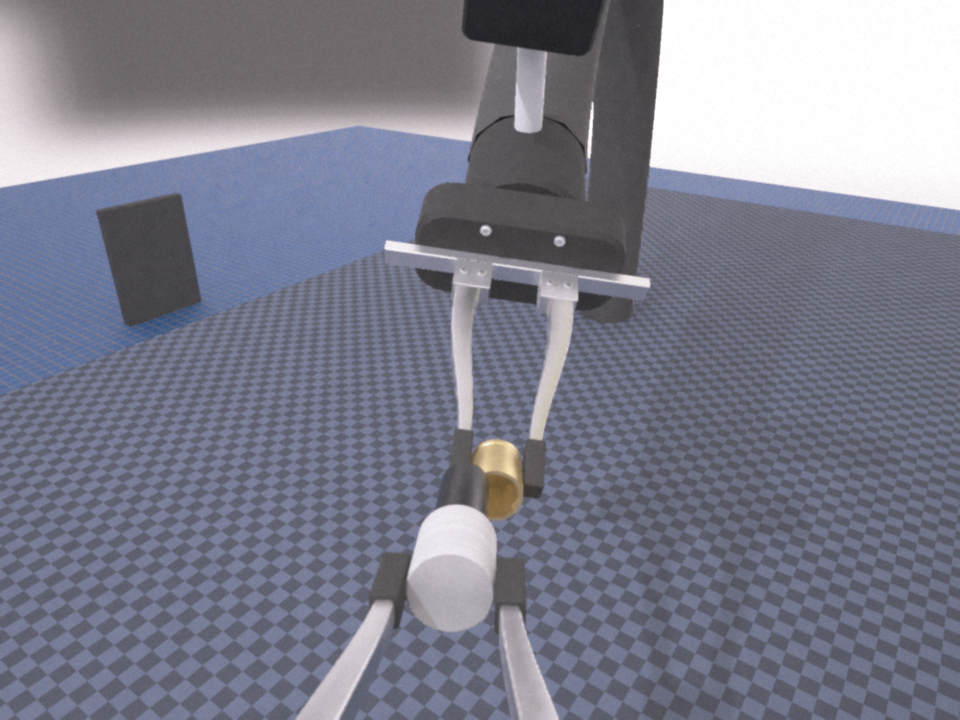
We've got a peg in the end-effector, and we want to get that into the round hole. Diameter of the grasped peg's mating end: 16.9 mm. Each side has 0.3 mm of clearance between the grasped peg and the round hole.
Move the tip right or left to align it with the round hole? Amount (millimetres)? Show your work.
Tip at [465, 485], round hole at [494, 496]
Gap along the axis ≈ 2.4 mm
Pushed straight in, it lands at [465, 481]
Its miss has a component of 30.0 px left
Scale that way ≈ 2.84 px/mm
Offset = 30.0 / 2.84 = 10.6 mm
So: Right, 10.6 mm
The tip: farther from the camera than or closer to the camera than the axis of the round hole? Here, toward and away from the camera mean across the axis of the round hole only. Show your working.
Tip at [465, 485], round hole at [494, 496]
Gap along the axis ≈ 2.4 mm
Pushed straight in, it lands at [465, 481]
Its miss has a component of 12.4 px closer to the camera
Scale that way ≈ 2.49 px/mm
Offset = 12.4 / 2.49 = 5.0 mm
So: Closer
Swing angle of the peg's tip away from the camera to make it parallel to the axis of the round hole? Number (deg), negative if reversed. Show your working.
Tip at [465, 485]
50 mm back along its center line: [454, 559]
If it were straight, that would be at [454, 577]
The difference has a component of 17.1 px closer to the camera
At about 3.02 px/mm, that's 17.1 / 3.02 = 5.7 mm
Its tail end leans asin(5.7 / 50) = 7° that way, so its tip points farther from the camera
So: -7
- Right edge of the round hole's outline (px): [519, 498]
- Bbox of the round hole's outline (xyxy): [470, 474, 519, 517]
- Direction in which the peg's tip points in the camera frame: [0.04, -0.23, 0.97]
